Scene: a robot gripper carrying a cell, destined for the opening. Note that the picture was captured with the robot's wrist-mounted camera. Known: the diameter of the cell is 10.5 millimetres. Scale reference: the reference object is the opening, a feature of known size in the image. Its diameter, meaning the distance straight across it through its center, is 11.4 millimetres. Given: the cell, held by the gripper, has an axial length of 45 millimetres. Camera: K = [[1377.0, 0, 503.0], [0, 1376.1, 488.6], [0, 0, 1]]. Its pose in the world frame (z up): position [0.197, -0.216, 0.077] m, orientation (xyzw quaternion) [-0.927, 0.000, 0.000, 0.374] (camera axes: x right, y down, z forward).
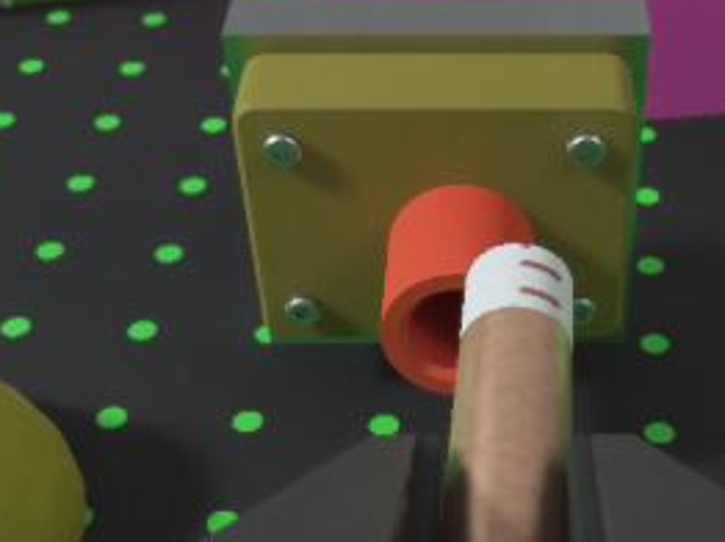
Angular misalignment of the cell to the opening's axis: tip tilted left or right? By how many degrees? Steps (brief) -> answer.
Tip at (519, 285)
30 mm back along its center line: (506, 507)
If it were straight, that would be at (522, 507)
The difference has a component of 16.5 px left
At about 12.03 px/mm, that's 16.5 / 12.03 = 1.4 mm
Its tail end leans asin(1.4 / 30) = 3° that way, so its tip points right
Final answer: 3 deg right
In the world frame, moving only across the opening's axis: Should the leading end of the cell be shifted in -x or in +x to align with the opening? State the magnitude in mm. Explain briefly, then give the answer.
Move right ≈ -6.3 mm, along [1.00, 0.00, -0.02]
Move away from the camera ≈ 14.7 mm, along [-0.02, 0.00, -1.00]
x: -6.3 × 1.0 + 14.7 × -0.02 = -6.6 mm
Final answer: 6.6 mm -x
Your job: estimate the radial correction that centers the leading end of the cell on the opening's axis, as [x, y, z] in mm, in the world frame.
[-6.5, 0.0, -14.6]
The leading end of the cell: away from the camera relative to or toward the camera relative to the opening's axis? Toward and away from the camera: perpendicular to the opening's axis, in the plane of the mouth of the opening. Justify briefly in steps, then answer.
Tip at (519, 285), opening at (458, 337)
Gap along the axis ≈ 9.6 mm
Pushed straight in, it lands at (519, 227)
Its miss has a component of 110.2 px toward the camera
Scale that way ≈ 7.49 px/mm
Offset = 110.2 / 7.49 = 14.7 mm
Final answer: Toward
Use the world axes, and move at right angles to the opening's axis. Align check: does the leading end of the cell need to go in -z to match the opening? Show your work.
Move right ≈ -6.3 mm, along [1.00, 0.00, -0.02]
Move away from the camera ≈ 14.7 mm, along [-0.02, 0.00, -1.00]
z: -6.3 × -0.02 + 14.7 × -1.0 = -14.6 mm
Final answer: Yes
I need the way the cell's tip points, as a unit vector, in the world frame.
[0.05, 1.00, 0.00]
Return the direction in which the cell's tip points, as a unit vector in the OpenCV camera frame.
[0.05, -0.72, 0.69]
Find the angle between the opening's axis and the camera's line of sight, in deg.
40
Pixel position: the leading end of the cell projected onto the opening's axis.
(456, 395)
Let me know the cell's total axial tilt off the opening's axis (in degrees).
3
